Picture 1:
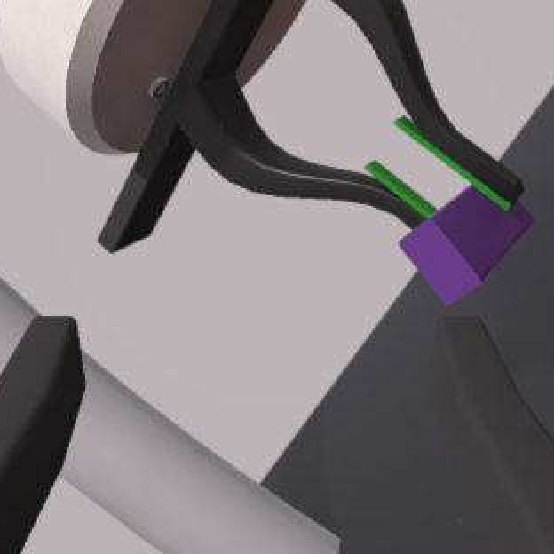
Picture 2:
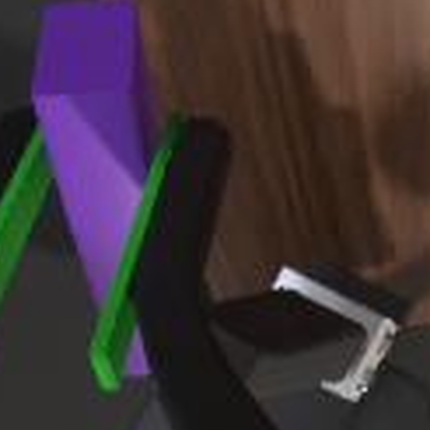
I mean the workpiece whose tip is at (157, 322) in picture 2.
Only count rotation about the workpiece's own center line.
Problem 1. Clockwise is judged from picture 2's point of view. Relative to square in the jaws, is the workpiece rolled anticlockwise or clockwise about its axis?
Anticlockwise
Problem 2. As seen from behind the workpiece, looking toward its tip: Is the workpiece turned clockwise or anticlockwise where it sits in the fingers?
Anticlockwise
